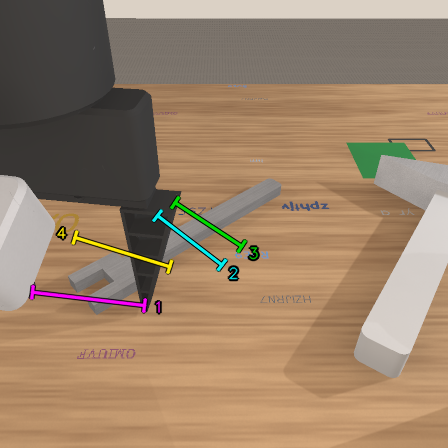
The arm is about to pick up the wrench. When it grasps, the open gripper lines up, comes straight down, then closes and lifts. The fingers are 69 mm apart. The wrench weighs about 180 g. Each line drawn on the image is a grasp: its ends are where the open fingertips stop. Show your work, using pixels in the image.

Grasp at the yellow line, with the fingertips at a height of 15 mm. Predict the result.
Open fingertips: (74, 237) and (169, 266)
Way in: clear.
Between the pads: nothing. They close 6 mm short of it.
Answer: The fingers miss it, and close on air.
